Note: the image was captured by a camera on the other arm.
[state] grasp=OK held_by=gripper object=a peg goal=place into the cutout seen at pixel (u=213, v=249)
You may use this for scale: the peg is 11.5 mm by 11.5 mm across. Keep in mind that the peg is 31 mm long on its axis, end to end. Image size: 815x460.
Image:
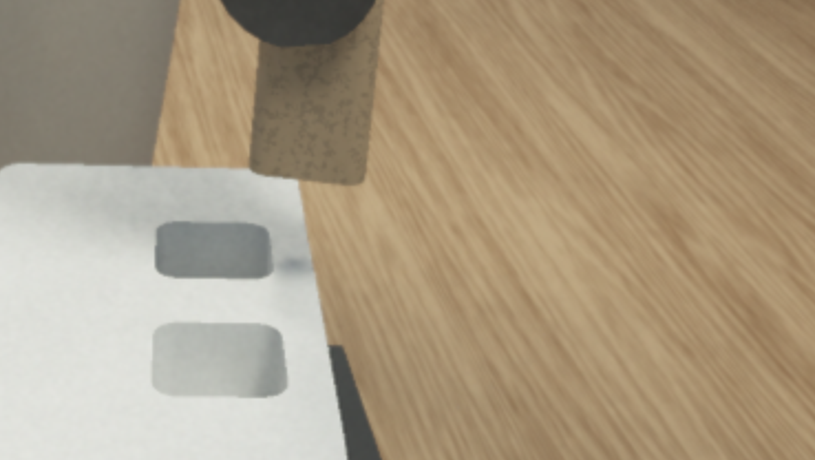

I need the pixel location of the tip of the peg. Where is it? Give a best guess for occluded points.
(309, 158)
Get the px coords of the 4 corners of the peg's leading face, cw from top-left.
(257, 131), (368, 143), (364, 187), (245, 174)
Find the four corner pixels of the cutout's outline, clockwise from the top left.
(155, 221), (268, 223), (275, 279), (154, 278)
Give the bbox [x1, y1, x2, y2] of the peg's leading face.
[245, 131, 368, 187]
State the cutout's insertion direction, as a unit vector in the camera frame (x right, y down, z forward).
[-0.06, 0.96, 0.26]
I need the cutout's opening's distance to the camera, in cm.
15.7 cm
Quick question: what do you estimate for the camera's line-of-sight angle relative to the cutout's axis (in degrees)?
62 degrees
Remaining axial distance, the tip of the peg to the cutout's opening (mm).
12 mm
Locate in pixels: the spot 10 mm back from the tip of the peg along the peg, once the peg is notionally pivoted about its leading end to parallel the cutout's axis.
(315, 65)
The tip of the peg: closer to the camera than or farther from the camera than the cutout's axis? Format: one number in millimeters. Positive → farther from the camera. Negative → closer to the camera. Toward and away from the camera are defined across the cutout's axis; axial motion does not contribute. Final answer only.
-3
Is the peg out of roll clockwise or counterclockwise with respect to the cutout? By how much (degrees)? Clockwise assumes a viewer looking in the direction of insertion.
Clockwise, 9 degrees
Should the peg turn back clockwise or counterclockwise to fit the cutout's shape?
counterclockwise
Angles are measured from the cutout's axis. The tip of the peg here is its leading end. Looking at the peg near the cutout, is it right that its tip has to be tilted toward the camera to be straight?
No
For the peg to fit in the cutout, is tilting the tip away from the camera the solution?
Yes
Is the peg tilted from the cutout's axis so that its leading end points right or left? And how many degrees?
Left, 1 degree
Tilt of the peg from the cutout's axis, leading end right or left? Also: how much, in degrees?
Left, 1 degree
